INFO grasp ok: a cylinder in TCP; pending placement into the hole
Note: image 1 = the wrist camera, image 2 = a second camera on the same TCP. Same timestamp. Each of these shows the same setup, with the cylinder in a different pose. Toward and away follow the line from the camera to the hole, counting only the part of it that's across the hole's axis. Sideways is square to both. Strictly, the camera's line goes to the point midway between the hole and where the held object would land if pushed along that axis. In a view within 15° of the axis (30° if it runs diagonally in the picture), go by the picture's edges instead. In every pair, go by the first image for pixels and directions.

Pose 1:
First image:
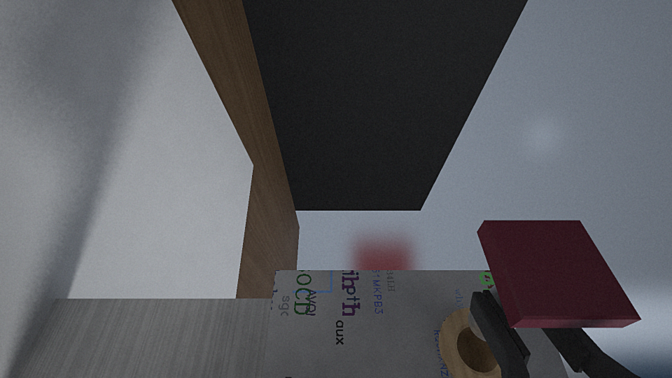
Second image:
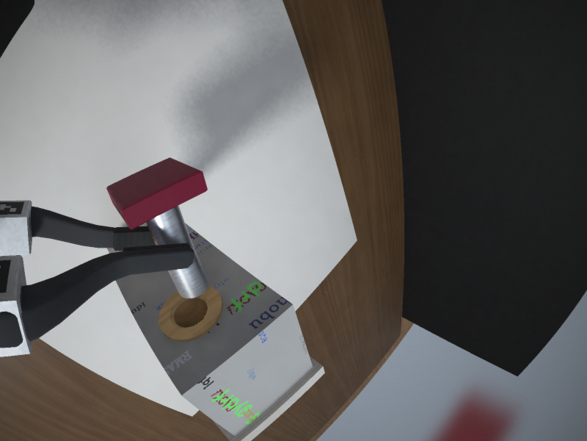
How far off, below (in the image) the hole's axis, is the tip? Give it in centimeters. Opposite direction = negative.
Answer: -0.5
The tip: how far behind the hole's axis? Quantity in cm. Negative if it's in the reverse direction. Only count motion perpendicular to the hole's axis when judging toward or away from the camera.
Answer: 0.3
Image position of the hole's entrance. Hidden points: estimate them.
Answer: (479, 348)
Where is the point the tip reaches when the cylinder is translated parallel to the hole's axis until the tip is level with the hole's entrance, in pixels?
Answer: (476, 329)

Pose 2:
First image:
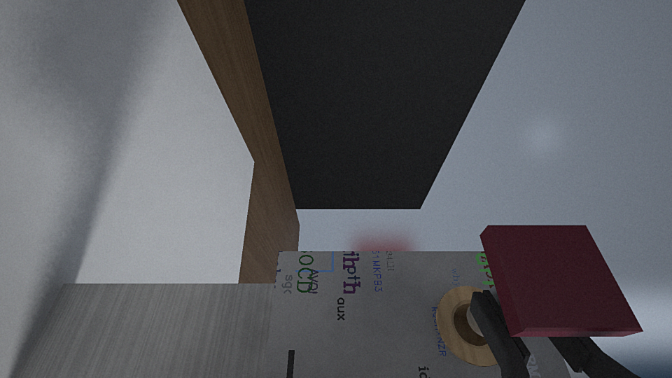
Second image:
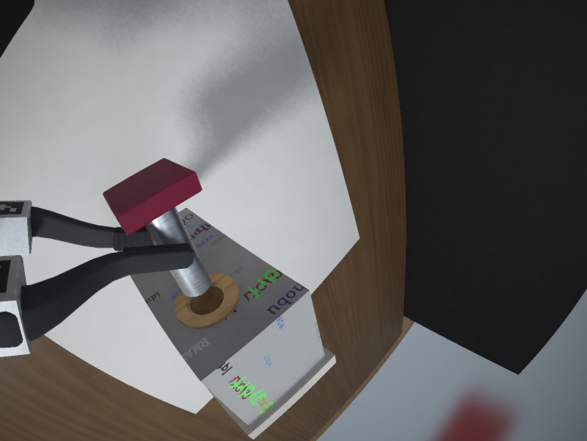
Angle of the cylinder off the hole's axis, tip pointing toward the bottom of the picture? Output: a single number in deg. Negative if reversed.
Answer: 0.0
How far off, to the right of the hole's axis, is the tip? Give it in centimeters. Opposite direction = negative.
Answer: 0.0
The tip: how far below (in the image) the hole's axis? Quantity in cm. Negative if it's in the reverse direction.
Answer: 0.0
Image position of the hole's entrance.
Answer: (475, 323)
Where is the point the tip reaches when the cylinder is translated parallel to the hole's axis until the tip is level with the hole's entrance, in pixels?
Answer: (475, 324)

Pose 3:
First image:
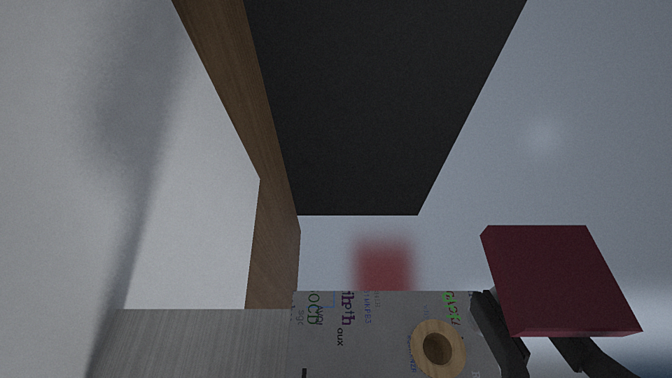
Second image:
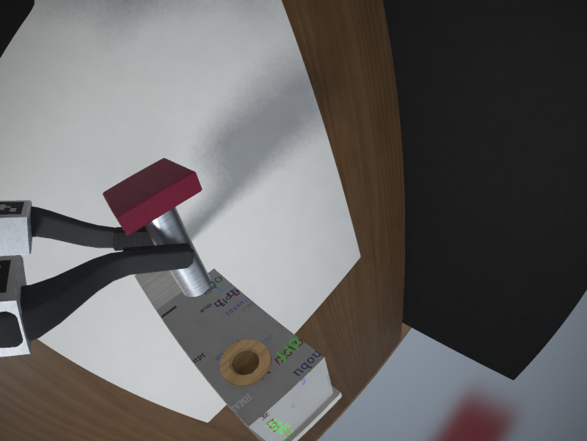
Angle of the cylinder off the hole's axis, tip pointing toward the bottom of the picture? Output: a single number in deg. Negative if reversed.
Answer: 0.0
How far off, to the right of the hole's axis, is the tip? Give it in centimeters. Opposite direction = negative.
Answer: 0.0
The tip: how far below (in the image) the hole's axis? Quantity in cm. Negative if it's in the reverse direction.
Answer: 0.0
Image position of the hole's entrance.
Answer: (438, 348)
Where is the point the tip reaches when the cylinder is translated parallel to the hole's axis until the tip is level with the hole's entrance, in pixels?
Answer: (438, 348)

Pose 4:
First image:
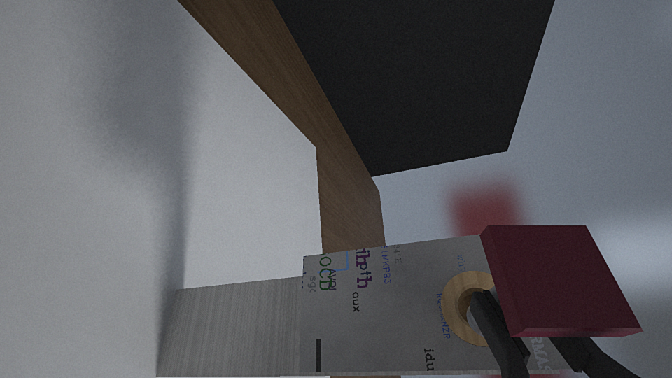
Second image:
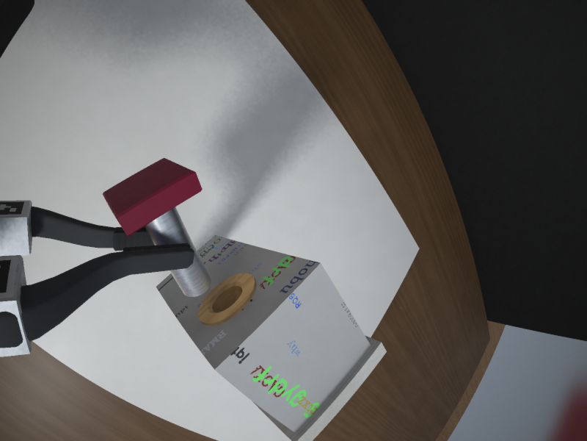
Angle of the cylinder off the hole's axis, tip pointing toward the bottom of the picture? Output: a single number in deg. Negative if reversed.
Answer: 7.2
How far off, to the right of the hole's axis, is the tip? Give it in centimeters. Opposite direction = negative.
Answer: 0.0
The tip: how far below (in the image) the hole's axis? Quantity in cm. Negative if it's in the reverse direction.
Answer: 0.5
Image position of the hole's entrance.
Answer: (478, 306)
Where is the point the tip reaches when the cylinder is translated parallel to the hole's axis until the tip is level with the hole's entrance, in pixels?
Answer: (482, 322)

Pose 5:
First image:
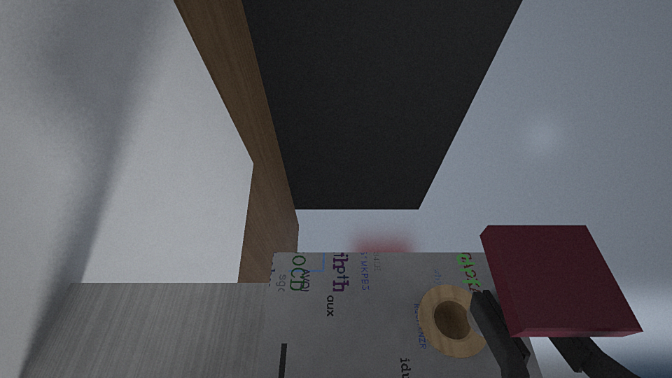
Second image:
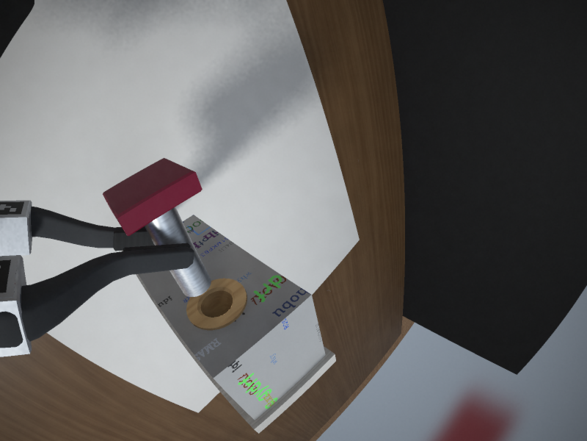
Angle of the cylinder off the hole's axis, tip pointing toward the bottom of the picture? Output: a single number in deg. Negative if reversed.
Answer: 0.0
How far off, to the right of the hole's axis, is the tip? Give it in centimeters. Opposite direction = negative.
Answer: 0.4
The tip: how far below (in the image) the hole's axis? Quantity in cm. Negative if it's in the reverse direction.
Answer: 0.3
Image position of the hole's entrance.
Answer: (453, 318)
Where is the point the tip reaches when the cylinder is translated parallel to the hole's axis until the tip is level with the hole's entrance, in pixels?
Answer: (467, 329)

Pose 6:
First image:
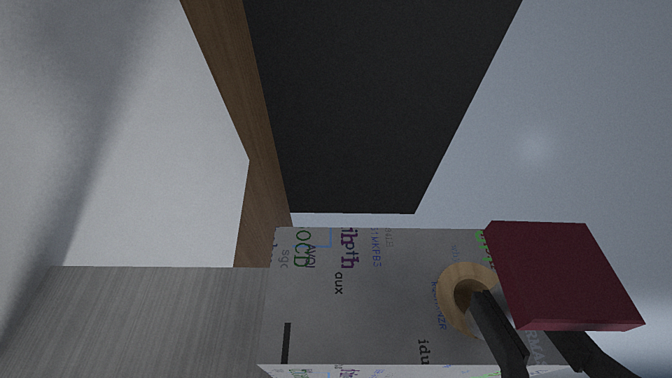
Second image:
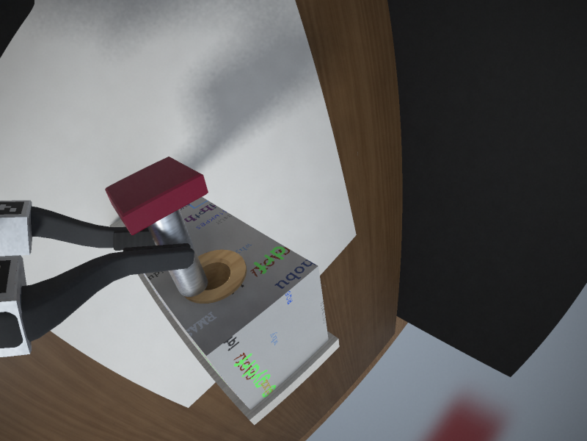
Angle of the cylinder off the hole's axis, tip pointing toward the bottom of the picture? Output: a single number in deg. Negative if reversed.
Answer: 1.8
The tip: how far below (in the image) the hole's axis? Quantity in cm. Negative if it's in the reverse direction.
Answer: 0.7
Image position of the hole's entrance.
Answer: (475, 297)
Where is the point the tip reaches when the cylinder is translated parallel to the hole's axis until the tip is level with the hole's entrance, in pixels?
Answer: (481, 322)
